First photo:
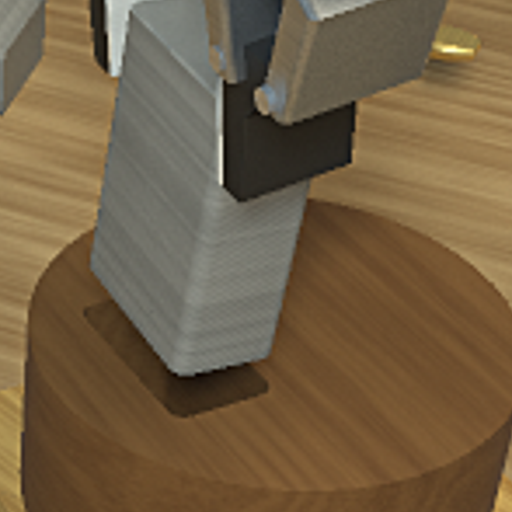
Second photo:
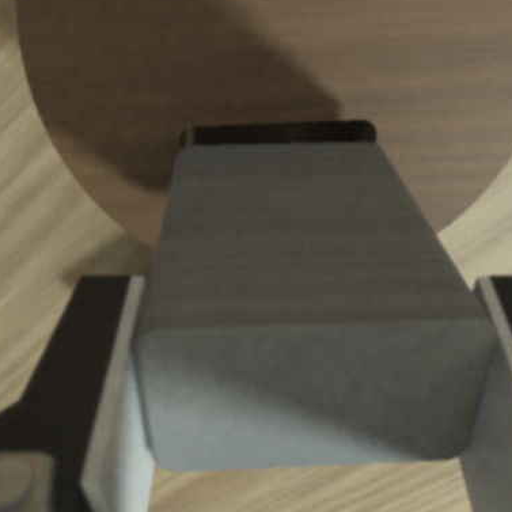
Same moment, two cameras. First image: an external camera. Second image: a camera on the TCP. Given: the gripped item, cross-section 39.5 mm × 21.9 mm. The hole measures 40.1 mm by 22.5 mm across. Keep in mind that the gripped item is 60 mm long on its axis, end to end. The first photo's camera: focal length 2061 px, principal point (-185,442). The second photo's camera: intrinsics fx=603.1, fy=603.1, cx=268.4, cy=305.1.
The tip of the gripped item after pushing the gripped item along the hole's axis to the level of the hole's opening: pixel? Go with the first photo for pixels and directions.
(173,348)
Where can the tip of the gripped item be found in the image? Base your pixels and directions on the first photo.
(177,309)
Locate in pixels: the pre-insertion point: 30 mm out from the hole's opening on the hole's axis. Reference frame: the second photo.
(284,250)
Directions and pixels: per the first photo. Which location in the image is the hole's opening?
(173,348)
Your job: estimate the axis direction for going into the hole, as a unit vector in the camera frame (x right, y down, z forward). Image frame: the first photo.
[0.03, 0.76, 0.64]
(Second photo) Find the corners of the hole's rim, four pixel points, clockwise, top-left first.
(177,127), (378,118), (370,218), (189,226)
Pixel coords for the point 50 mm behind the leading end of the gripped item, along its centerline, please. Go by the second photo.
(307,353)
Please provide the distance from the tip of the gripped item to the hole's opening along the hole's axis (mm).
9.9 mm
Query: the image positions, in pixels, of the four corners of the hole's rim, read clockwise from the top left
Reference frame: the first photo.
(77,309), (171,282), (275,390), (175,421)
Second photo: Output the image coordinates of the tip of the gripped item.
(280,197)
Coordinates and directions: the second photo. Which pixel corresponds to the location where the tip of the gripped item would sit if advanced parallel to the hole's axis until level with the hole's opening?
(278,175)
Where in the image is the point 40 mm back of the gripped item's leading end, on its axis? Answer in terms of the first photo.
(211,137)
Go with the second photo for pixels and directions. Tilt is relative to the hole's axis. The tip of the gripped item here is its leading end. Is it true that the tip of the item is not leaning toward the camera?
Yes
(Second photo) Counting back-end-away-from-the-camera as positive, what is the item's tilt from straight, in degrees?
-3 degrees
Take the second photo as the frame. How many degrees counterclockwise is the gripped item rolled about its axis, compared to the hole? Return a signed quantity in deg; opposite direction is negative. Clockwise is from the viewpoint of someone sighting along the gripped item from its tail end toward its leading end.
-2
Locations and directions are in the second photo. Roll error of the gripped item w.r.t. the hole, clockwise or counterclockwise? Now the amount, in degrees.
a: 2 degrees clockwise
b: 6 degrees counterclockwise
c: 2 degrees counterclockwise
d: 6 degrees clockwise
a
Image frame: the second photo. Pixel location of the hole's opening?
(278,175)
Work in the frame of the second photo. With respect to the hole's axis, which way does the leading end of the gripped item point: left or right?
left
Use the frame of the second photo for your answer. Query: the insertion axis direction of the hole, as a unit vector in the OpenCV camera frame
[-0.02, -0.60, 0.80]
